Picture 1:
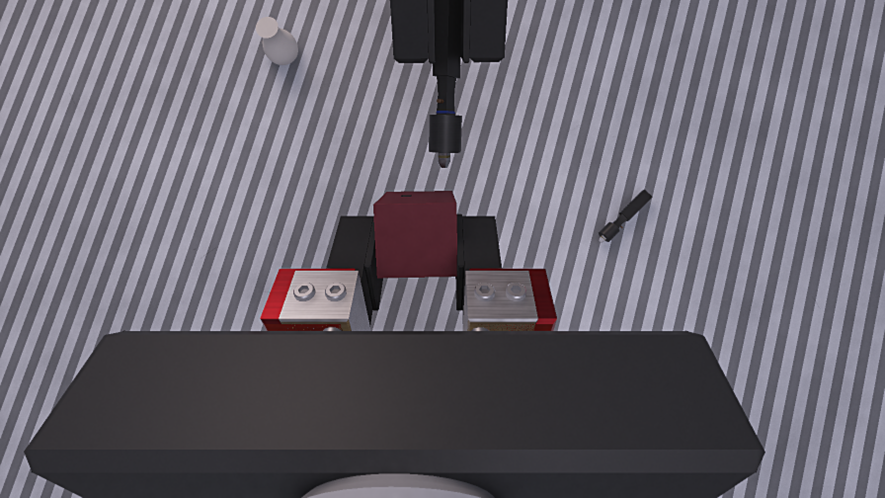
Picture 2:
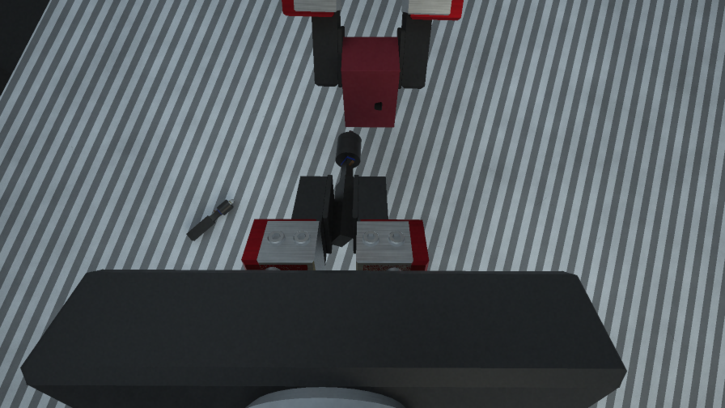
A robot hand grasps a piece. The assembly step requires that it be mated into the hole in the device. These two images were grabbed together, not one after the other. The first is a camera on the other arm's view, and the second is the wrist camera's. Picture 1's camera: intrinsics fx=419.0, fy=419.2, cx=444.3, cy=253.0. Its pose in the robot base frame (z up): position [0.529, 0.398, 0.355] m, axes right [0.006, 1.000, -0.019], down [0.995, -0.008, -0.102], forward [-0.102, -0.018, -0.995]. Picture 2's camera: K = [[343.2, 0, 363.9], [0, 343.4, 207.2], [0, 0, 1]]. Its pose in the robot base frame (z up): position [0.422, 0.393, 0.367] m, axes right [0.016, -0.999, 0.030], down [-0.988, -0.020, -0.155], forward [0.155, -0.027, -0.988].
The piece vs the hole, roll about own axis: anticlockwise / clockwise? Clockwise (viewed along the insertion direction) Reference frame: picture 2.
clockwise
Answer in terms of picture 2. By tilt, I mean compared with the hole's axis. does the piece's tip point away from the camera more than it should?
yes
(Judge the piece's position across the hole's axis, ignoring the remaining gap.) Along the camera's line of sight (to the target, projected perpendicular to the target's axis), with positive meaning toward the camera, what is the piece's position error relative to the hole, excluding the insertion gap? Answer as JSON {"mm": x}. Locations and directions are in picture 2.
{"mm": -8.0}
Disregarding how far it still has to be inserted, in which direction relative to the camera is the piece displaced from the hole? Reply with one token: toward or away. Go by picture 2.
away
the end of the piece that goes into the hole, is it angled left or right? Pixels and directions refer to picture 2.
right
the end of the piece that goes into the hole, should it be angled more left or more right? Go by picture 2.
left
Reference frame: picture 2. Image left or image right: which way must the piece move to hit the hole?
Image right
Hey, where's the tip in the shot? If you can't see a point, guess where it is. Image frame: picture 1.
(444, 167)
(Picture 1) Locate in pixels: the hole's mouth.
(406, 195)
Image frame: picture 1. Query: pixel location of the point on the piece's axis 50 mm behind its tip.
(448, 9)
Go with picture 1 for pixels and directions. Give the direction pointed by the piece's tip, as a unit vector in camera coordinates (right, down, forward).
[-0.02, 0.96, 0.29]
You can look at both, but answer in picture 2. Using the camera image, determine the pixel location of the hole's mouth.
(378, 106)
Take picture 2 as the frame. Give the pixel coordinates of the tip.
(350, 132)
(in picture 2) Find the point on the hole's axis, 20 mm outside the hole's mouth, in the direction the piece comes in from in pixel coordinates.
(378, 139)
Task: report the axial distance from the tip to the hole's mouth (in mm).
8.8 mm
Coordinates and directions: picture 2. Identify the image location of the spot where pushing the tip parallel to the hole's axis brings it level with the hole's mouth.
(350, 118)
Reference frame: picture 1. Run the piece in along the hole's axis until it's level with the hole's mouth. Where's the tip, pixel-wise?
(444, 192)
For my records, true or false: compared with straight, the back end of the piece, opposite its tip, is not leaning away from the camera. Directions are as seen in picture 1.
True
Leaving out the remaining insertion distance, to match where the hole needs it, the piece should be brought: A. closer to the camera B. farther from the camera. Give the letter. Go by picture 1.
A
